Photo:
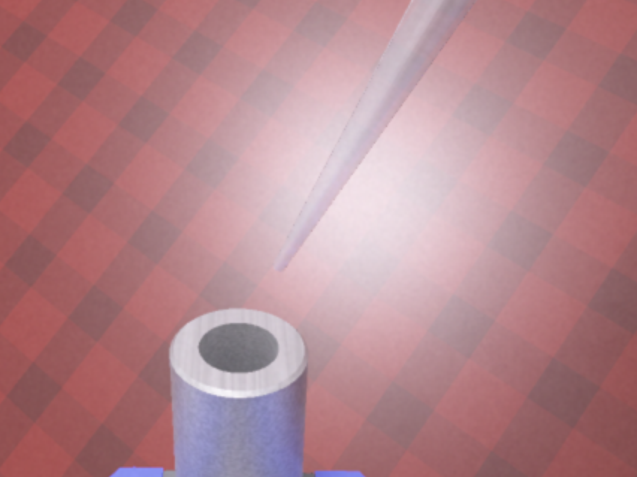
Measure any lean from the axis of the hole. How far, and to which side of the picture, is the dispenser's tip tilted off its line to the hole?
21° to the left

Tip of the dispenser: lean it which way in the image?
Right

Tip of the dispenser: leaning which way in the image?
Left

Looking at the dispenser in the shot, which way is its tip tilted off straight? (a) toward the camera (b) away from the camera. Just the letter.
b

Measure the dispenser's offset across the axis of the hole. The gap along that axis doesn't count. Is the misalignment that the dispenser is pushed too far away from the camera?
No

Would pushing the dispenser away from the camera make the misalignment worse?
No

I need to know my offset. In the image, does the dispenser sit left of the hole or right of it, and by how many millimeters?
Right of it, 3.5 mm

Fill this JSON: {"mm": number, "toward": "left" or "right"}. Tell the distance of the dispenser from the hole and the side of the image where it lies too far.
{"mm": 3.5, "toward": "right"}

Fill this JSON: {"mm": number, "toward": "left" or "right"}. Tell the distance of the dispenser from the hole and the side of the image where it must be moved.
{"mm": 3.5, "toward": "left"}
